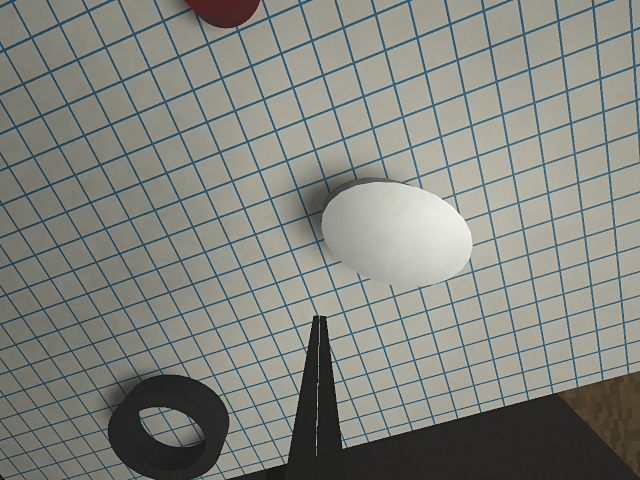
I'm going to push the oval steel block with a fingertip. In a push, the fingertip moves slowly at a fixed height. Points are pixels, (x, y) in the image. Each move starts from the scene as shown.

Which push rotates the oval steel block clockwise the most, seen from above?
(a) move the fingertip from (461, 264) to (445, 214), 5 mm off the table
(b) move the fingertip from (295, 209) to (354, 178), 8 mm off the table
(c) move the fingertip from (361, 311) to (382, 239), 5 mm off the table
(b)

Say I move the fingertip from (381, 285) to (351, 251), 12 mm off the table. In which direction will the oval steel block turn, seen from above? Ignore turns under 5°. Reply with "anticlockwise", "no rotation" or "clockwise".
clockwise

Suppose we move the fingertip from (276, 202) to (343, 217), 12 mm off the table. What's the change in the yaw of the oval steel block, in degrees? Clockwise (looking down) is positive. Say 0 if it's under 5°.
0

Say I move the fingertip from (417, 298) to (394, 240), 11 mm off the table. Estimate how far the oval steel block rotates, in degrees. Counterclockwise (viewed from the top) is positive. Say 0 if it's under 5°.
0

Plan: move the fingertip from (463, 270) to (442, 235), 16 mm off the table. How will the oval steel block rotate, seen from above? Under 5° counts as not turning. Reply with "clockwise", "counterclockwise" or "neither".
counterclockwise

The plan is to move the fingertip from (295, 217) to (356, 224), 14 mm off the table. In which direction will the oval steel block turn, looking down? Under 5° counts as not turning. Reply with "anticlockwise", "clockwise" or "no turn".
no turn

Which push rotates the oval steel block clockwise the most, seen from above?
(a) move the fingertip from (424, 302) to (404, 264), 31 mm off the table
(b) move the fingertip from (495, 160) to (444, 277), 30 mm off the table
(b)

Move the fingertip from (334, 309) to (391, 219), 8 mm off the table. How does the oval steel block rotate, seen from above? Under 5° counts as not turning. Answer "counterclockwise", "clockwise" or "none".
none

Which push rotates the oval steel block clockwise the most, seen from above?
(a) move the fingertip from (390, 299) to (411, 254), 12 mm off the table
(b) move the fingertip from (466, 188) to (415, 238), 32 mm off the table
(b)
